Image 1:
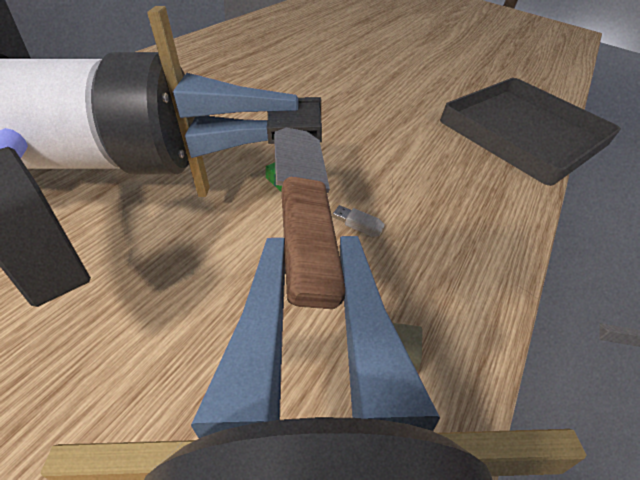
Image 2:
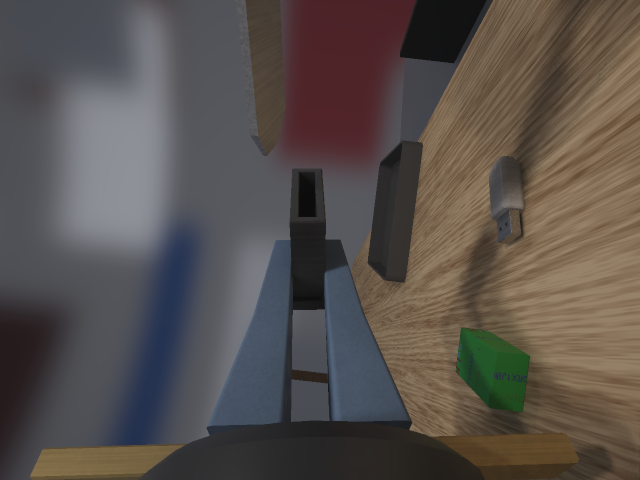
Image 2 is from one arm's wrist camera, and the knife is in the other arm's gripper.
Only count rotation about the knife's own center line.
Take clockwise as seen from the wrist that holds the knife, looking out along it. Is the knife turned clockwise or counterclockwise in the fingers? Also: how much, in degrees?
15° clockwise

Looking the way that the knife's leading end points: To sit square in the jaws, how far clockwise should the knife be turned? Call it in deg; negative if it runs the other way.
-15

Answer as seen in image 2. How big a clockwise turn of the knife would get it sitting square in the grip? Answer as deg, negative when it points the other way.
-15

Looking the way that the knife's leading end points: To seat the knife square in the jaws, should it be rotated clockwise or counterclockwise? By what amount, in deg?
15° counterclockwise
